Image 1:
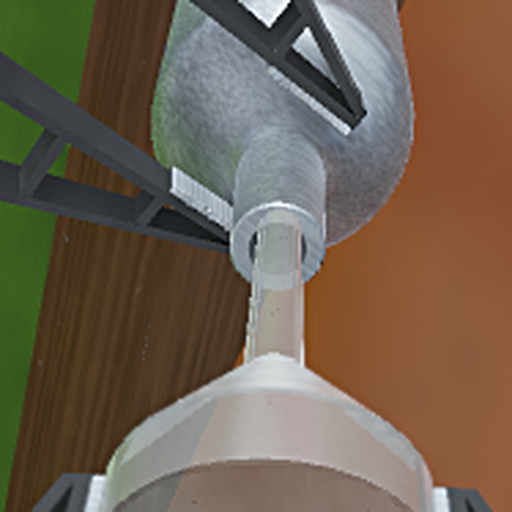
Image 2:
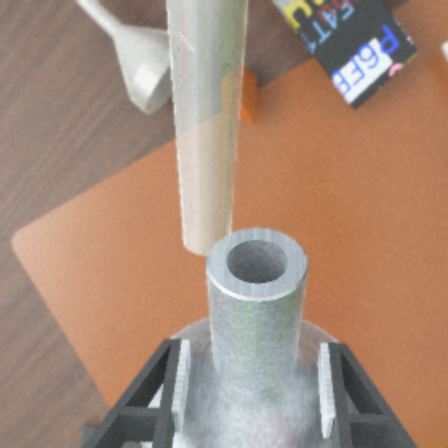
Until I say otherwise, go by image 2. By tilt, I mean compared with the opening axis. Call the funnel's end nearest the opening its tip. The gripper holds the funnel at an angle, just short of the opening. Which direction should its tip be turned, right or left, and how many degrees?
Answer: Right, 3 degrees
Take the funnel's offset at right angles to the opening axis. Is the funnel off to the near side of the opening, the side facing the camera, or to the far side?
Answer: near
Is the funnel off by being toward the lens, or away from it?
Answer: Toward the lens, 5.1 mm.
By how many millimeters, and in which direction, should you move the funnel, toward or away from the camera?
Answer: 5.1 mm away from the camera
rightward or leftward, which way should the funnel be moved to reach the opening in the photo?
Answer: rightward
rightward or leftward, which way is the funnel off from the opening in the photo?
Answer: leftward
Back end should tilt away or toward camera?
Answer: toward
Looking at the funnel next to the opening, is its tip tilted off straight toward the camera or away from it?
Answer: Its tip is tilted off toward the camera.
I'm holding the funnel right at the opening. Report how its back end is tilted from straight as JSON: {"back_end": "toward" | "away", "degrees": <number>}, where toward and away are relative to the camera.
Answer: {"back_end": "away", "degrees": 2}
